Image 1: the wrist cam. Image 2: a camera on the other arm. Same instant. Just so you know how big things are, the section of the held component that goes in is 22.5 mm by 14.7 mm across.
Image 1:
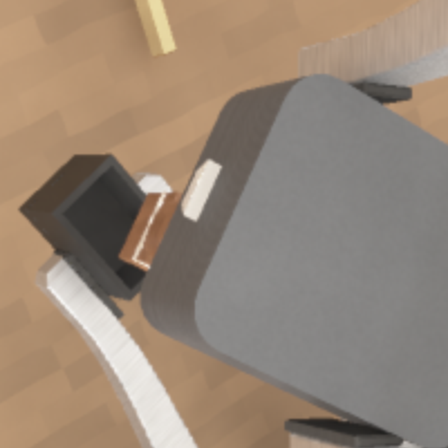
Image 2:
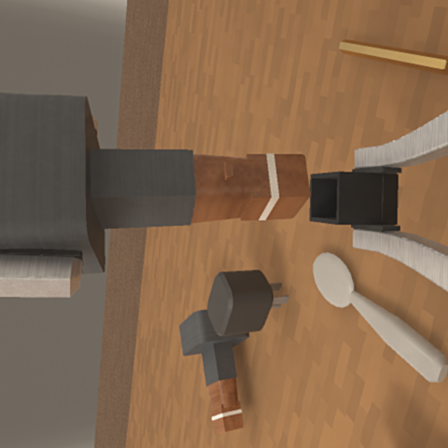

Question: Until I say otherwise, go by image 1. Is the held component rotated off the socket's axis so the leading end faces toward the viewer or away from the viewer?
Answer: away
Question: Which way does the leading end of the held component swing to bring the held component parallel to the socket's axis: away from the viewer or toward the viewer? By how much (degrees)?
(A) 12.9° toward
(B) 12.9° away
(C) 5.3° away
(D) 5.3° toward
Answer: D
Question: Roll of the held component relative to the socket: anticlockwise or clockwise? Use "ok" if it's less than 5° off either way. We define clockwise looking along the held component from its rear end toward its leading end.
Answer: anticlockwise
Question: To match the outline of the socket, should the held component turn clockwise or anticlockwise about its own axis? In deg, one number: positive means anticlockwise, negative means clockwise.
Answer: -21.2
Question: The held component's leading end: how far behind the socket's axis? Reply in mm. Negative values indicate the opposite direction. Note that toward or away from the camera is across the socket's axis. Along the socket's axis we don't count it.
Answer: 8
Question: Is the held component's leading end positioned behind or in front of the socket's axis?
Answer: behind
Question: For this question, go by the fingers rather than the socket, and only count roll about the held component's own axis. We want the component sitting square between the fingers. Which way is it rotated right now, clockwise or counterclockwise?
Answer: Right now it's rotated clockwise, by 24.0°.
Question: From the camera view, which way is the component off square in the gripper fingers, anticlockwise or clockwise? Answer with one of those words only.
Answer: clockwise
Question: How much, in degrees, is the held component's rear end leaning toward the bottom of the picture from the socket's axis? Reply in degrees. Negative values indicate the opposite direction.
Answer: -1.1
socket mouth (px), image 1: (121, 228)
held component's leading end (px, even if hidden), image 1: (178, 248)
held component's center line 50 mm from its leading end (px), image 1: (276, 258)
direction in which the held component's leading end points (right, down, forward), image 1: [-0.39, -0.08, 0.92]
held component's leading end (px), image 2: (299, 187)
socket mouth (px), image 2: (323, 198)
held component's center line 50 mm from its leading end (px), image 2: (142, 191)
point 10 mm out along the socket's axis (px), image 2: (297, 197)
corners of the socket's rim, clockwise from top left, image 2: (311, 178), (337, 176), (336, 220), (311, 217)
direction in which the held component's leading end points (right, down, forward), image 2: [0.94, -0.04, 0.34]
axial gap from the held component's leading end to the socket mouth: 13 mm
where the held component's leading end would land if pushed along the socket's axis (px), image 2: (332, 188)
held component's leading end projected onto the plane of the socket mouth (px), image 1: (154, 244)
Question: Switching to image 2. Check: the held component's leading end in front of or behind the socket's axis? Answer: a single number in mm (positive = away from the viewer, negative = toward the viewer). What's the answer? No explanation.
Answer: -8
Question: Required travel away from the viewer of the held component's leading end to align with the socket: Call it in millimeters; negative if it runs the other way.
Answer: 8
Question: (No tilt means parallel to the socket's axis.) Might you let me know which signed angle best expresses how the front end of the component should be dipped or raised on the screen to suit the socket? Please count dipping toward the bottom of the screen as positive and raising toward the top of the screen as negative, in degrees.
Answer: +2.5°
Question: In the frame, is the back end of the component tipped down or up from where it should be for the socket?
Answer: down
